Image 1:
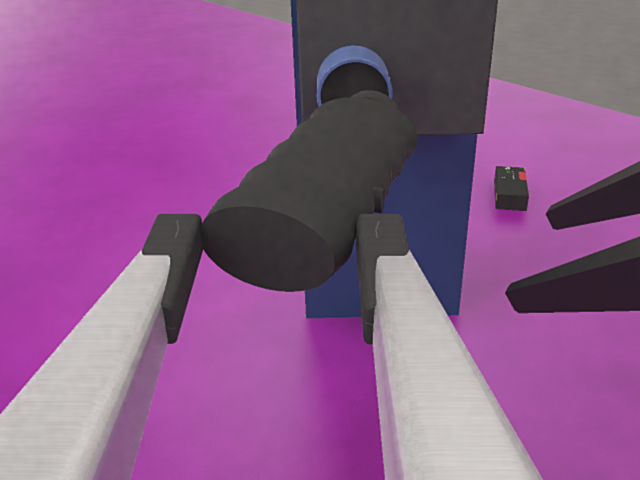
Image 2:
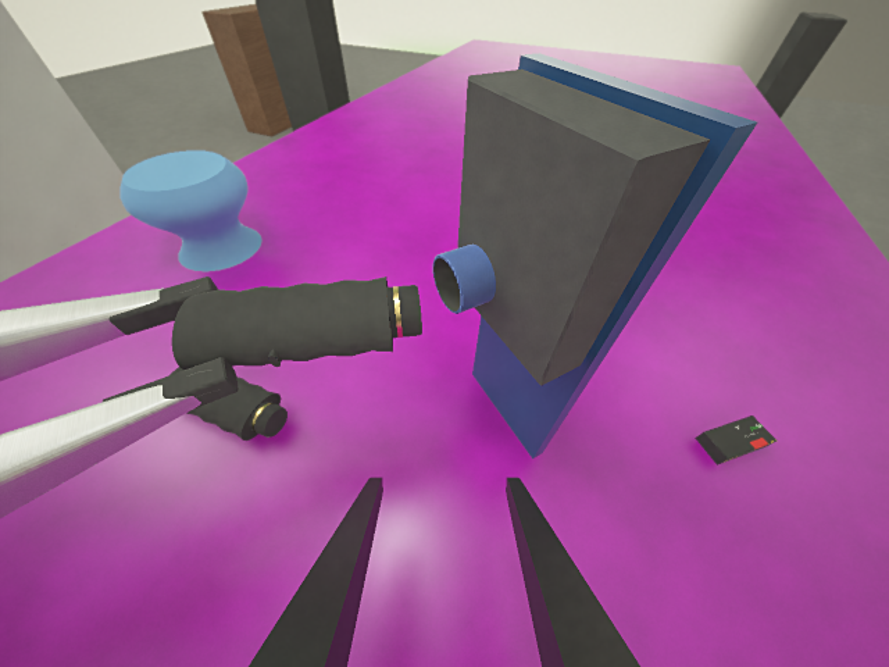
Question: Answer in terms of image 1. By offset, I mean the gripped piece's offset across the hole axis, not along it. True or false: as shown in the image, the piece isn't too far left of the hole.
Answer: True
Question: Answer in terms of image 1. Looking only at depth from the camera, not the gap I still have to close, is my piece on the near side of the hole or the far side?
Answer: It's on the far side.
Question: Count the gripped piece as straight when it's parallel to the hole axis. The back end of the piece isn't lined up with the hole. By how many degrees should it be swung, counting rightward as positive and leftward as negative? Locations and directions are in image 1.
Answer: +20°
